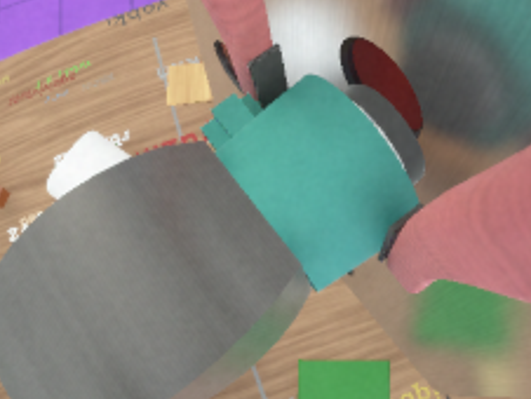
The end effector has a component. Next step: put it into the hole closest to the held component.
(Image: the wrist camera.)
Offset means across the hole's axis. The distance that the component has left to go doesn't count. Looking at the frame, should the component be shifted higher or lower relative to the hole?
Higher

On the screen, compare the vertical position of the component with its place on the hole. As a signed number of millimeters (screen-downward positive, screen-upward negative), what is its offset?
+6.5 mm

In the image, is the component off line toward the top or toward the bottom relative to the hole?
Toward the bottom

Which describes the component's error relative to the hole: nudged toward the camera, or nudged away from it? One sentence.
It's nudged toward the camera.

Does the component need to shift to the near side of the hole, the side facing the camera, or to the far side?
far

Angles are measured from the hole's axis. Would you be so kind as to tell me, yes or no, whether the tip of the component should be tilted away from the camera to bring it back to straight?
Yes

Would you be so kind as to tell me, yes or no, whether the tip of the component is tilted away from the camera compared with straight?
No
